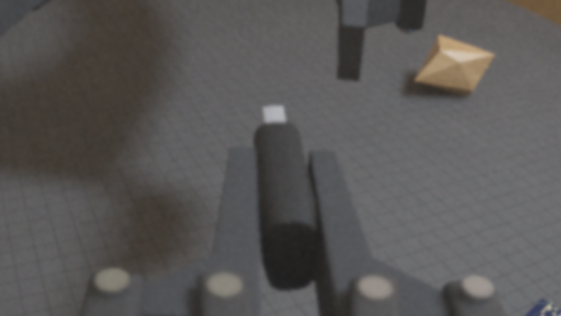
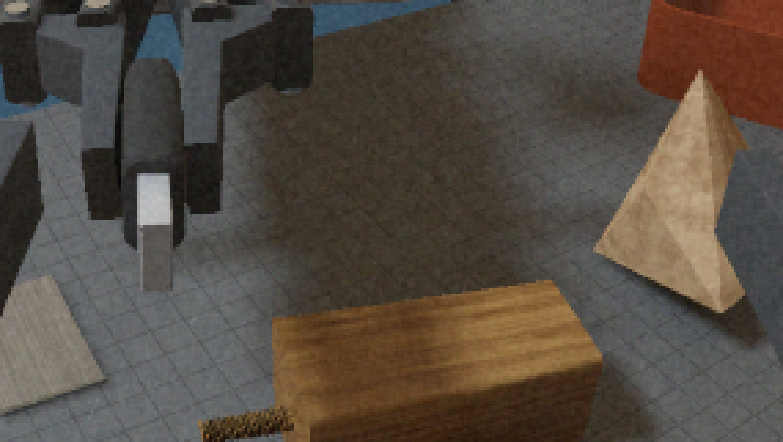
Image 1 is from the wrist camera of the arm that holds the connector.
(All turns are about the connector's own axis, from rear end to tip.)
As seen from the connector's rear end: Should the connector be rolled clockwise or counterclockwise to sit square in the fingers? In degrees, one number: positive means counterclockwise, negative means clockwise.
-4
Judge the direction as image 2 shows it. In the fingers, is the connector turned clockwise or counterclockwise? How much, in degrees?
clockwise, 4°
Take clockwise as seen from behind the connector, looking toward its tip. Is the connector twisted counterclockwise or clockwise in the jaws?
counterclockwise
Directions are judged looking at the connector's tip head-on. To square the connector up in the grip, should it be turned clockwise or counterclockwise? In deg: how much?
counterclockwise, 4°
